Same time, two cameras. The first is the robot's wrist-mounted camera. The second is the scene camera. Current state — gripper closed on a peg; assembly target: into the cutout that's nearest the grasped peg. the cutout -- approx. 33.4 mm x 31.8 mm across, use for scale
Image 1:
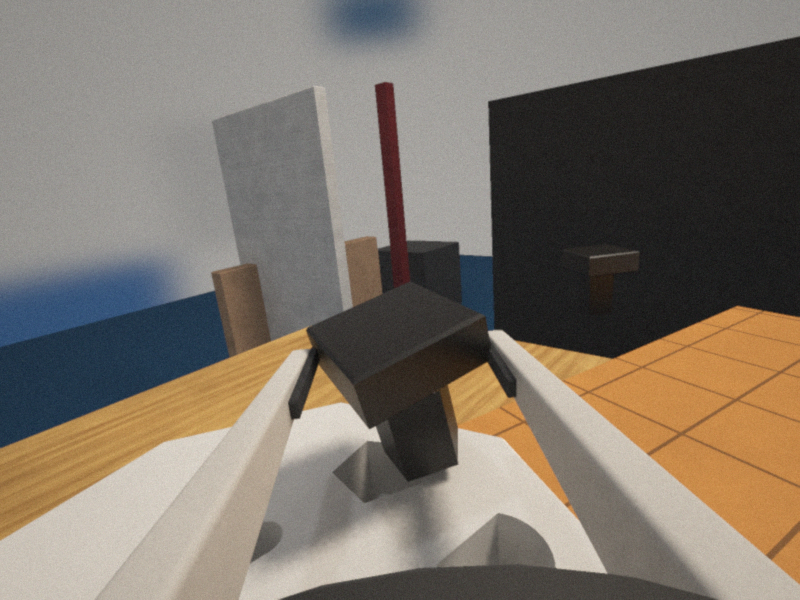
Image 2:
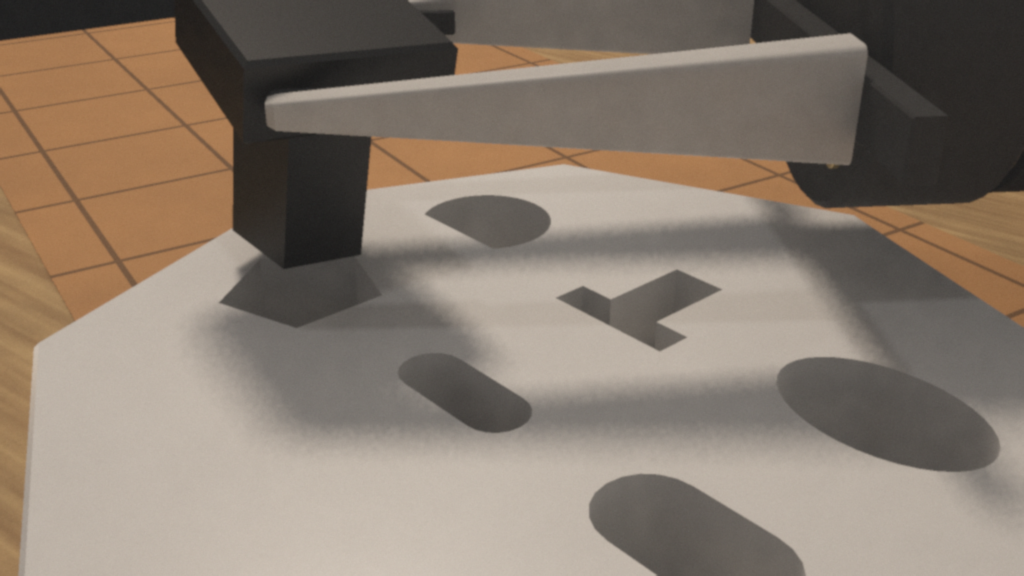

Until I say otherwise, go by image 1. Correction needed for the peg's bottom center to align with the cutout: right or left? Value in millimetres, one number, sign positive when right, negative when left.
-16
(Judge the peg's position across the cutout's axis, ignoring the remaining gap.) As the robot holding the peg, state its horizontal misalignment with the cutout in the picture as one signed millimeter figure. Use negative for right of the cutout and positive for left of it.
-16 mm
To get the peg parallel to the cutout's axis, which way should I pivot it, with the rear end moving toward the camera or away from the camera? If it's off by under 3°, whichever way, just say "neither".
Away
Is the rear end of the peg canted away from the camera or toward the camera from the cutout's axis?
Toward
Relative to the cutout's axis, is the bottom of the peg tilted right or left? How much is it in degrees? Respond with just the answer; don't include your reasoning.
9° right
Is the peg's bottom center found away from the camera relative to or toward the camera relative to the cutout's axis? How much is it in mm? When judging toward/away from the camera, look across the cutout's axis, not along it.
1 mm away
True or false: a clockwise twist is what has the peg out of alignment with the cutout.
True
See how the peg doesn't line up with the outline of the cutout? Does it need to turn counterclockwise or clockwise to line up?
counterclockwise
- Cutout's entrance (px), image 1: (380, 467)
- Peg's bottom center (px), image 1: (424, 447)
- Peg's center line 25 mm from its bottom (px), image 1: (408, 392)
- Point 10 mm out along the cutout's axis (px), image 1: (378, 442)
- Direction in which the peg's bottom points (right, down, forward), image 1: [0.24, 0.88, 0.41]
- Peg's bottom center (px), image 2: (302, 231)
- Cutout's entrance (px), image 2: (302, 286)
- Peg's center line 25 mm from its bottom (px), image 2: (307, 131)
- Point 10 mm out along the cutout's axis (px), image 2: (298, 243)
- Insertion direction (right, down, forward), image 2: [0.00, 0.88, 0.47]
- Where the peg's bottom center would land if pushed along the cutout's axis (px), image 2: (304, 253)
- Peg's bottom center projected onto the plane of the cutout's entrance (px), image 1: (425, 460)
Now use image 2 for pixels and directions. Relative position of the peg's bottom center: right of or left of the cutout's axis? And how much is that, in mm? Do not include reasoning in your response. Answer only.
1 mm right
